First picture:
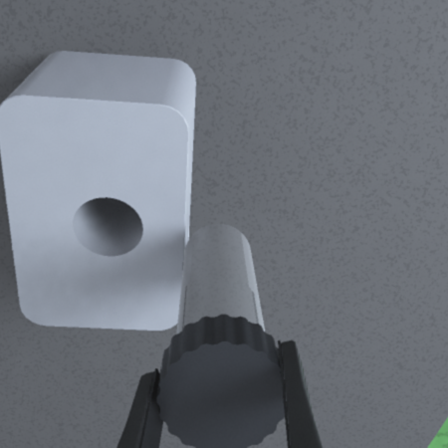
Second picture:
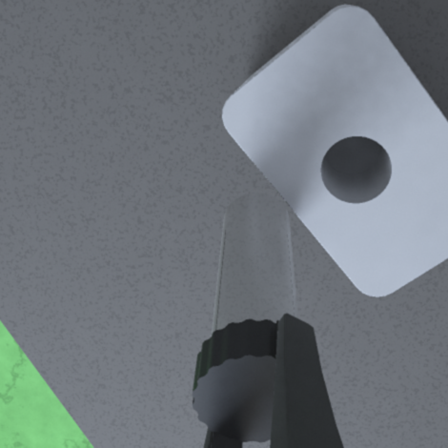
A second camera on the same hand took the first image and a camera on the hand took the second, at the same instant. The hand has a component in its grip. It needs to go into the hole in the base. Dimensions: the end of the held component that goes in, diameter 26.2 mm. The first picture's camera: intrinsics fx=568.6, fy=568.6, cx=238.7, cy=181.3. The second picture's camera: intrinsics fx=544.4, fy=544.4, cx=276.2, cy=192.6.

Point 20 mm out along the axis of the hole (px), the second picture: (358, 187)
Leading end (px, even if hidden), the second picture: (256, 219)
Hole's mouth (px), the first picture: (108, 227)
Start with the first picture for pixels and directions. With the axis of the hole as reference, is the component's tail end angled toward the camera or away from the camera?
Toward
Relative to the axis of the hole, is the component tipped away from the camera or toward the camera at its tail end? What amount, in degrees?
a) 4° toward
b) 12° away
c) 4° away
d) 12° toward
d
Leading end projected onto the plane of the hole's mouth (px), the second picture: (257, 217)
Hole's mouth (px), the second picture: (356, 170)
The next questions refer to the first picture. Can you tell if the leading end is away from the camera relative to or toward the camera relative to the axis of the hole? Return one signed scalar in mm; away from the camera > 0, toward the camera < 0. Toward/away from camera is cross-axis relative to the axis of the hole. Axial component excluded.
3
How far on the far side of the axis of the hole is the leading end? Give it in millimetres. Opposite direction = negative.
3
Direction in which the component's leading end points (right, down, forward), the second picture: [-0.03, -0.48, 0.87]
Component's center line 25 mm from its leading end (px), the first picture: (218, 282)
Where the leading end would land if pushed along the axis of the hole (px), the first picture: (217, 250)
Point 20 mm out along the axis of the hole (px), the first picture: (98, 257)
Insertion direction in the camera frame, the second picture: [0.09, -0.33, 0.94]
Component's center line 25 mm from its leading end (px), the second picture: (256, 256)
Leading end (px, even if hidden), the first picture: (217, 253)
